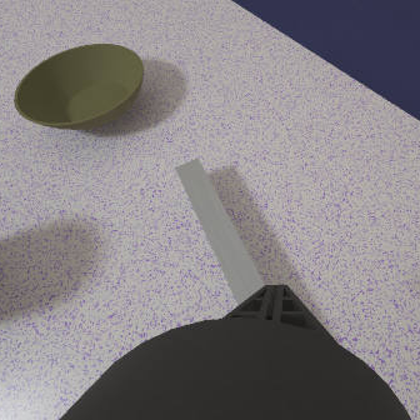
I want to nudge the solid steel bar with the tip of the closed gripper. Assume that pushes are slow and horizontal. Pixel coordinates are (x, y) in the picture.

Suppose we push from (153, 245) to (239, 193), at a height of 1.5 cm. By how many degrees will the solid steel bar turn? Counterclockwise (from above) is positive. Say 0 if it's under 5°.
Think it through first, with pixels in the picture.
In the picture, it goes mostly right.
The center of mass is at (231, 252).
The push's line passes above the center of mass.
Pushing right, above the center of mass, turns it clockwise.
Answer: -26
